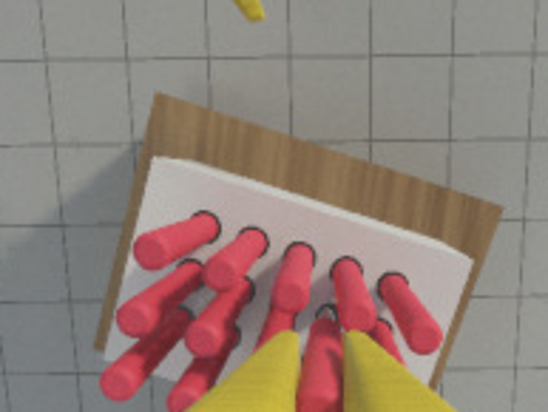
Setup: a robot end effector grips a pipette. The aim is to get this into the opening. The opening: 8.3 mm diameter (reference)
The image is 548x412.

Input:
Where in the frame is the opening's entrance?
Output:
(331, 318)
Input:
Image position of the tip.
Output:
(327, 308)
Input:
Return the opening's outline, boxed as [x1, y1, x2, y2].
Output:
[314, 302, 347, 335]
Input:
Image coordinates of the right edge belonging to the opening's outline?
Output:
(348, 318)
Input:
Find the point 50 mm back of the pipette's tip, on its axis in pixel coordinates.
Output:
(323, 350)
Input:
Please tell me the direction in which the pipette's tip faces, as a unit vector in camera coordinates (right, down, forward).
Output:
[0.02, -0.22, 0.98]
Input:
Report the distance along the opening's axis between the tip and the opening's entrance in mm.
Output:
Can't tell exactly from nearly end-on: roughly 0 to 12 mm. A look from the side would settle it.
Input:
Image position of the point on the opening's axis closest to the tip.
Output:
(331, 319)
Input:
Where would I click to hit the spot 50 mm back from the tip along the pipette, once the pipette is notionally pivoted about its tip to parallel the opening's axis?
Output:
(329, 359)
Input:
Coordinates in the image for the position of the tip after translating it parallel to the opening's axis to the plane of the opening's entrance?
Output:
(327, 308)
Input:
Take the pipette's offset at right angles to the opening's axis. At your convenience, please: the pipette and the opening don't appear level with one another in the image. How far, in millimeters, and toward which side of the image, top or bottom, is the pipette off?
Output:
Toward the top, 3 mm
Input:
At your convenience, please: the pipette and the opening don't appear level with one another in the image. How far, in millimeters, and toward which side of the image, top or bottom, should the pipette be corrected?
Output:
Toward the bottom, 3 mm
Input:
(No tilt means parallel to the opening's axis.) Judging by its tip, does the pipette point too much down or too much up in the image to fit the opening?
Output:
down
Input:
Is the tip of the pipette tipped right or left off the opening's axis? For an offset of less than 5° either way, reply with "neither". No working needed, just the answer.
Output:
neither
